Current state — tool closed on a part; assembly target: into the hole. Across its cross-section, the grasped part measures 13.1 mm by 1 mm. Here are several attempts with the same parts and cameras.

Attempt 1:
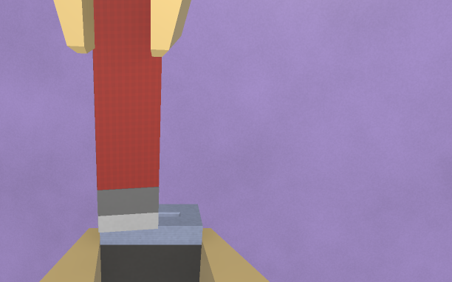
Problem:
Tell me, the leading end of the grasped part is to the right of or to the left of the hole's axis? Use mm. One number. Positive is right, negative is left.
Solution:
-5.1
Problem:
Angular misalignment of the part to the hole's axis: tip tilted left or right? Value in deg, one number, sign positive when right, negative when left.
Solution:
0.0
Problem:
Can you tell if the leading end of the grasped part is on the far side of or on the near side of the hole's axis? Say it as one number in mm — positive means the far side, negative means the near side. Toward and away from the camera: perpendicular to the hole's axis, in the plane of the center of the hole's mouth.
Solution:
-12.7
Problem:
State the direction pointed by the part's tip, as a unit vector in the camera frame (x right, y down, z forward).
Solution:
[0.00, 0.89, 0.46]

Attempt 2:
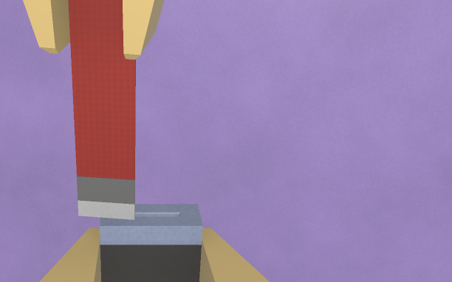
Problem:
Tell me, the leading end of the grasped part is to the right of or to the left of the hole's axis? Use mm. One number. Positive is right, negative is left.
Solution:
-10.3
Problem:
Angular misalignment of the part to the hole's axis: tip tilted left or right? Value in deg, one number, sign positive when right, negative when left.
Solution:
-0.2
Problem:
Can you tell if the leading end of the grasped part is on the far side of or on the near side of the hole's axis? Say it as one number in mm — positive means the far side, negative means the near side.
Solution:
-4.9
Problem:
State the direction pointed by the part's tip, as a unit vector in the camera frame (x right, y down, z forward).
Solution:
[0.00, 0.87, 0.49]

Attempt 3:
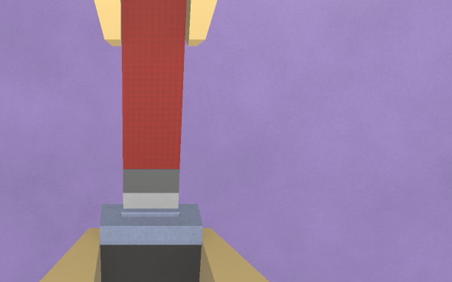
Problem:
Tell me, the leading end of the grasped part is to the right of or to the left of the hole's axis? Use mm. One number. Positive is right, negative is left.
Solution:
0.0
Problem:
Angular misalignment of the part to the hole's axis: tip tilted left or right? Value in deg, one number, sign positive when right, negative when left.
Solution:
0.0
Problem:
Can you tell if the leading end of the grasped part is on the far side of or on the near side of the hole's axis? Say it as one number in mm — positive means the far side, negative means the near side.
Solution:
0.0
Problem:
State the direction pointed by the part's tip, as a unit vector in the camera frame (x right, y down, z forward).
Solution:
[0.00, 0.89, 0.46]

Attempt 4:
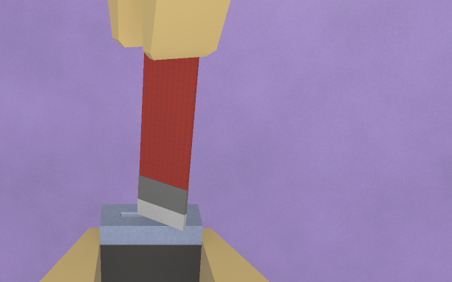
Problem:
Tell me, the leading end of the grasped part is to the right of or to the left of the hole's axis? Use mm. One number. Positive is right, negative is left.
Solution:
2.4
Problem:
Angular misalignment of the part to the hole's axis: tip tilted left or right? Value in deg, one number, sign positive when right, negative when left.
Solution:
-1.8
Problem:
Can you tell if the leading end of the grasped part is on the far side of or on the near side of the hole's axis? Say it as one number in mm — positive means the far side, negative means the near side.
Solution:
-4.2
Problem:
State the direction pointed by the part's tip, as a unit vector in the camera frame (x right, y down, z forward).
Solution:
[-0.03, 0.89, 0.46]
